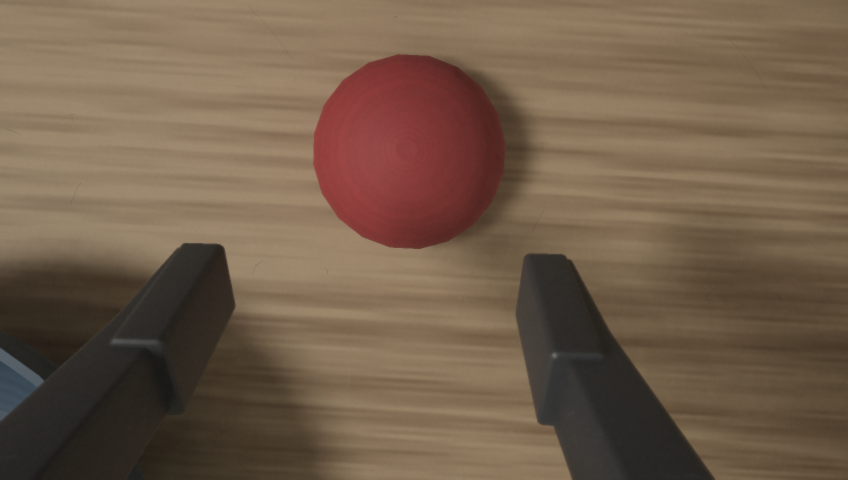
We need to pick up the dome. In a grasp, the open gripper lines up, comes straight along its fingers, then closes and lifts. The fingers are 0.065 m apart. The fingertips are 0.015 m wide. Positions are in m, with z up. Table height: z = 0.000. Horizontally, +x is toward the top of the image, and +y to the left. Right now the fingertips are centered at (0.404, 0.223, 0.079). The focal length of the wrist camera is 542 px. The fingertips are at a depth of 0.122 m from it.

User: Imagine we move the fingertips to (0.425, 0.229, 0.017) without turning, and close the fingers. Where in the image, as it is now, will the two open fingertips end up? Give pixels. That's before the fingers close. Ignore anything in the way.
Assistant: (272, 181) and (467, 187)

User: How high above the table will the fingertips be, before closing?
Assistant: 0.017 m

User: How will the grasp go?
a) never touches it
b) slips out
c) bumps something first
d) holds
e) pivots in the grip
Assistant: c

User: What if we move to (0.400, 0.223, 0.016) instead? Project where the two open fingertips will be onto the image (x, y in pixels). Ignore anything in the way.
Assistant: (296, 254) and (486, 260)

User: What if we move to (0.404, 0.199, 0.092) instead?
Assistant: (327, 289) and (649, 298)

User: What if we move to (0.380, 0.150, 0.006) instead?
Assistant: (504, 304) and (681, 309)

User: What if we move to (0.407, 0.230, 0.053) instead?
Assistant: (238, 248) and (477, 255)
